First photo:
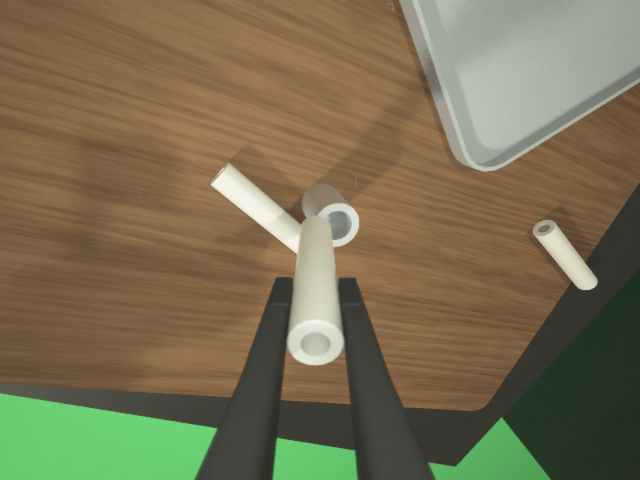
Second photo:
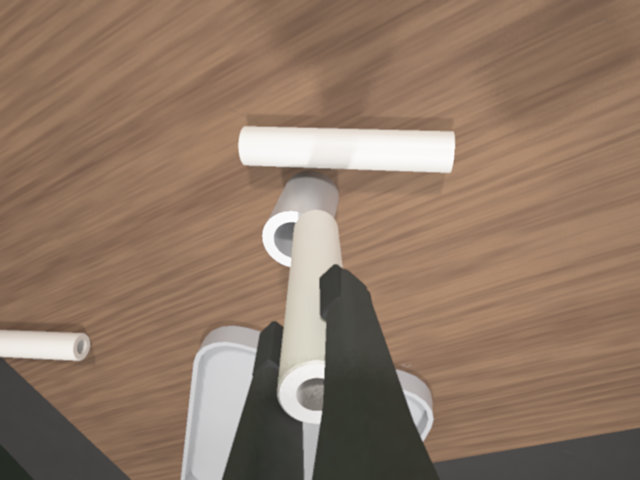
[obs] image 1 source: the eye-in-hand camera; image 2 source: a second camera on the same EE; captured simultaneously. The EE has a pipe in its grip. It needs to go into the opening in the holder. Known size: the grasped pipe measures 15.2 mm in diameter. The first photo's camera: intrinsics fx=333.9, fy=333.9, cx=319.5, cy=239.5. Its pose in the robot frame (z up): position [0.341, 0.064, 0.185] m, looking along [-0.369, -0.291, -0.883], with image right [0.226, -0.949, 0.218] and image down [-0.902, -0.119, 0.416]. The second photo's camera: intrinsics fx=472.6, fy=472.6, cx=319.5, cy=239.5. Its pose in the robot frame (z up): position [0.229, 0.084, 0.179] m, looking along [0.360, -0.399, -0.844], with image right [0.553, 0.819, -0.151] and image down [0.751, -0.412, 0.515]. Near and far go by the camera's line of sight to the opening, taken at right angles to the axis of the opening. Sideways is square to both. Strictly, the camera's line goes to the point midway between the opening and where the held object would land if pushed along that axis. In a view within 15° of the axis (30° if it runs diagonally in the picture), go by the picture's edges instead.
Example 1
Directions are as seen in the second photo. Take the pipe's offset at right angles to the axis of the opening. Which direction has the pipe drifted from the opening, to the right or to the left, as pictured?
It has drifted to the right.
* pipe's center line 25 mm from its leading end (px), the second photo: (316, 262)
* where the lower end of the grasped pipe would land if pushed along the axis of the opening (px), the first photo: (313, 225)
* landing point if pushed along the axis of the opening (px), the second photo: (318, 222)

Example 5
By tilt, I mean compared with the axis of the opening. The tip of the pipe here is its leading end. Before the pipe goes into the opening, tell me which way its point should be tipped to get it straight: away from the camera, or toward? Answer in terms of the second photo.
Toward

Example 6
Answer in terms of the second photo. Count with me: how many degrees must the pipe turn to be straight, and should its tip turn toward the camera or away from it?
10.2 degrees, toward the camera.

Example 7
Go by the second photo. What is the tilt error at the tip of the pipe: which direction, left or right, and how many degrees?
Left, 6.5°

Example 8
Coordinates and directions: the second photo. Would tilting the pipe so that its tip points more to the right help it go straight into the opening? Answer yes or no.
yes
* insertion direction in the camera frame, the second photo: [0.15, -0.52, 0.84]
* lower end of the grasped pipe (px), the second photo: (316, 230)
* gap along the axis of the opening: 6 mm
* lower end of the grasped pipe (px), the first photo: (315, 230)
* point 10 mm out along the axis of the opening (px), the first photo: (342, 233)

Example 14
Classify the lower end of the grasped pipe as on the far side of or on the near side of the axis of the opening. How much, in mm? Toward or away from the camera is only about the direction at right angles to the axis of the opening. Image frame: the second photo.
11 mm to the near side

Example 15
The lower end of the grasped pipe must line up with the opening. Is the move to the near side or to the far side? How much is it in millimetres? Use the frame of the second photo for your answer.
11 mm to the far side
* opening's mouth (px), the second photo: (294, 240)
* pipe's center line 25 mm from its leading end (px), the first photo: (315, 252)
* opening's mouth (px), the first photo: (336, 225)
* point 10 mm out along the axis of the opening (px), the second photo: (288, 255)
